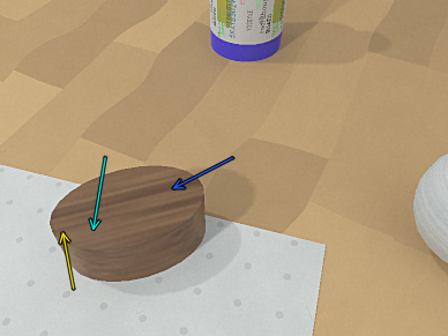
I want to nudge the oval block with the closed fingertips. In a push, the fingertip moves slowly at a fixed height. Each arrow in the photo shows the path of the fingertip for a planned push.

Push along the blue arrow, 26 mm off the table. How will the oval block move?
It slides along with almost no turn.
